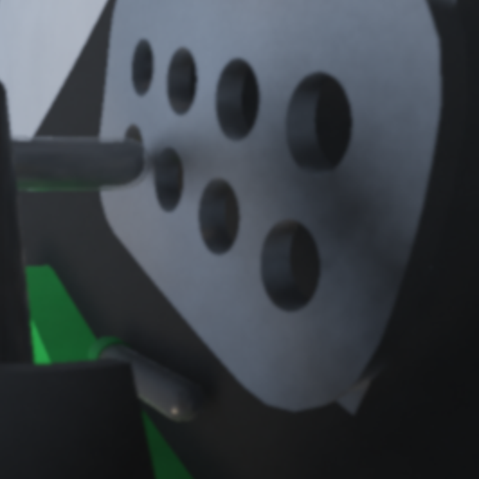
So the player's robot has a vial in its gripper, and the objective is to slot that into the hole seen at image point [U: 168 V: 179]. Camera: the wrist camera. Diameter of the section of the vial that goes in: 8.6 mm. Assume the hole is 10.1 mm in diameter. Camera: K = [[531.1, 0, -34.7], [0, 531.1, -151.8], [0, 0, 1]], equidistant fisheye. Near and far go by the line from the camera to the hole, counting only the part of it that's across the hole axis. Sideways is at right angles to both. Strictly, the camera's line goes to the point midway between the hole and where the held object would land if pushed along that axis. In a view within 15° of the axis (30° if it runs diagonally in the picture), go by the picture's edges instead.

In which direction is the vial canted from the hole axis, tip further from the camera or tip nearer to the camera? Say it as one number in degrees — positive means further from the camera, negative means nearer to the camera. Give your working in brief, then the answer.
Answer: If it were straight, the vial would be seen about 67° from end-on
It's seen about 69° from end-on
Its back end leans 69 - 67 = 2° further from the camera, so its tip points nearer to the camera
So: -2
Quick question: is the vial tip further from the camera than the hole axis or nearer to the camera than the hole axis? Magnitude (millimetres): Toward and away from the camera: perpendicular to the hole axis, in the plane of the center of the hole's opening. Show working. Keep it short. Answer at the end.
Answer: Tip at x=148, y=162, hole at x=168, y=179
Gap along the axis ≈ 0.2 mm
Pushed straight in, it lands at x=149, y=162
Its miss has a component of 18.9 px further from the camera
Scale that way ≈ 2.72 px/mm
Offset = 18.9 / 2.72 = 6.9 mm
So: 6.9 mm further
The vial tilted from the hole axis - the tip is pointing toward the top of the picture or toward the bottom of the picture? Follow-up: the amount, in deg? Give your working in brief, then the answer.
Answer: Tip at x=148, y=162
10 mm back along its center line: x=87, y=164
If it were straight, that would be at x=88, y=165
The difference has a component of 1.0 px toward the top of the picture
At about 6.2 px/mm, that's 1.0 / 6.2 = 0.2 mm
Its back end leans asin(0.2 / 10) = 1° that way, so its tip points toward the bottom of the picture
So: 1 degree down
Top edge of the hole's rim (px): x=167, y=146
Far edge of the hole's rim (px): x=154, y=180
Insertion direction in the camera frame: [0.99, 0.11, 0.03]
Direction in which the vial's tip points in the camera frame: [1.00, 0.09, -0.02]
